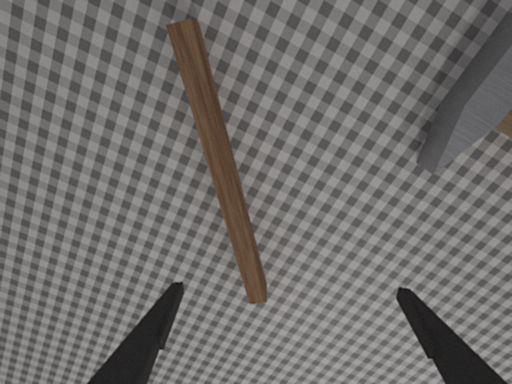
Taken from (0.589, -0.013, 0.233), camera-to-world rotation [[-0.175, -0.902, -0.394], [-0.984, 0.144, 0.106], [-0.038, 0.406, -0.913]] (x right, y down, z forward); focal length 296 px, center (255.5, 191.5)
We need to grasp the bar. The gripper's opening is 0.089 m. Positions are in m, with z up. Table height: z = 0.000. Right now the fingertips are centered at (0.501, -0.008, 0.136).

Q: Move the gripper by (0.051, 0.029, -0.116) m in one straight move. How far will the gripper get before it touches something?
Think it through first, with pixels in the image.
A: Path of the gripper's tip: (289, 289) to (230, 125)
Height above the table: 0.136 m to 0.020 m
Nothing is in the way.
Answer: All the way

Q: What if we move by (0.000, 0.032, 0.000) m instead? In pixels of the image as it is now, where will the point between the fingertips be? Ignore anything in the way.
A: (214, 297)

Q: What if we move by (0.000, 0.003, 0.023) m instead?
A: (285, 335)
